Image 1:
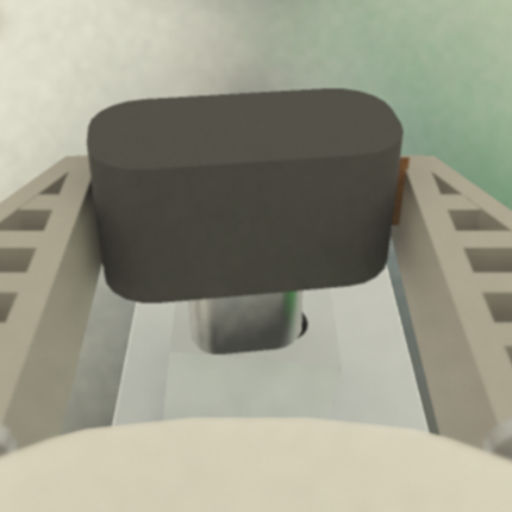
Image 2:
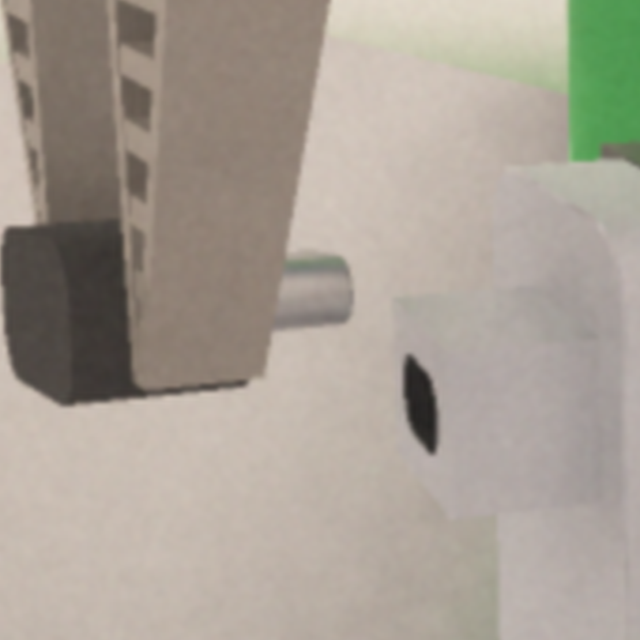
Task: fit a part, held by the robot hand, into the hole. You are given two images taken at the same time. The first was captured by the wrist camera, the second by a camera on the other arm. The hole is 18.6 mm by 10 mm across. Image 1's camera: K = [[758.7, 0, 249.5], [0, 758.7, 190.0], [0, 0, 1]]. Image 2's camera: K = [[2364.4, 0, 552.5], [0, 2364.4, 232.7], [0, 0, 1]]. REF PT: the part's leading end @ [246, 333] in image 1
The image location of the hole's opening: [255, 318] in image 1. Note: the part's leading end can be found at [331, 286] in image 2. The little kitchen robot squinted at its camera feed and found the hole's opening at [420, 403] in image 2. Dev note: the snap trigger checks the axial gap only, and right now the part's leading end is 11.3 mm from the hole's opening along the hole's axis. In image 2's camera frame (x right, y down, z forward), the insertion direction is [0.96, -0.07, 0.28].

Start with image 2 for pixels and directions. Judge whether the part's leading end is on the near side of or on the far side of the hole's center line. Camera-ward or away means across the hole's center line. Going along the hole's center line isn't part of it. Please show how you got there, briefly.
Image 2: leading end at [331, 286], hole at [420, 403]
Image 1: leading end at [246, 333], hole at [255, 318]
Let g be the gap along the axis, d the offset away from image 2's camera, and s the offset downward in image 2
s ≈ -15.4 mm
In image 2 it looks 9.4 mm out along the axis: 0.98 g + 0.22 d + 0.01 s = 9.4
In image 1 it looks -1.1 mm across the axis (right is positive): 0.93 d - 0.37 s = -1.1
Solving: g = 11.4 mm, d = -7.3 mm
Answer: Near side

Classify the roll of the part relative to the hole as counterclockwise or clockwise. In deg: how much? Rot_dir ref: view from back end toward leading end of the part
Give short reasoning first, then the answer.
Across its leading end, its midline runs from [329, 253] to [333, 319]
Matched to the hole, that would run from [331, 254] to [332, 318]
So it's rolled about 8° counterclockwise
Answer: 8 degrees counterclockwise

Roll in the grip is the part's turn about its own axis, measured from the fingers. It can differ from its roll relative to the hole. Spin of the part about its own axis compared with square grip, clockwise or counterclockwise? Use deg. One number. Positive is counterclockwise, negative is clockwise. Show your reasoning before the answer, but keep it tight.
Across its leading end, its midline runs from [329, 253] to [333, 319]
Square in the fingers, that would run from [331, 254] to [332, 318]
So it's rolled about 8° counterclockwise
Answer: +8

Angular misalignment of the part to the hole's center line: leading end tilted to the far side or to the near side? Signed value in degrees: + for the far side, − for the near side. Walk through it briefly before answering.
If it were straight, the part would be seen about 79° from end-on
It's seen about 72° from end-on
Its back end leans 79 - 72 = 7° to the near side, so its leading end points to the far side
Answer: +7

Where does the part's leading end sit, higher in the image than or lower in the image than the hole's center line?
Higher

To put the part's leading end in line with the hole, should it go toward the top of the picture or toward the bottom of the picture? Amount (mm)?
15.4 mm down
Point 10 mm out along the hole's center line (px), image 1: [263, 274]
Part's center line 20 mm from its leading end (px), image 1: [245, 227]
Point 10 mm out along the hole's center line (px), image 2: [341, 411]
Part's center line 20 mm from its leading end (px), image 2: [170, 301]
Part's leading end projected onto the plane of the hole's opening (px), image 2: [422, 279]
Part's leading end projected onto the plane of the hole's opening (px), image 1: [237, 385]

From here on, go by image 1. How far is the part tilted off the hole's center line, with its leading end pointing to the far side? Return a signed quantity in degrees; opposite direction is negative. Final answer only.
+2

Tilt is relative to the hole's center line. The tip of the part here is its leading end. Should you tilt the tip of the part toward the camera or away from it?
toward
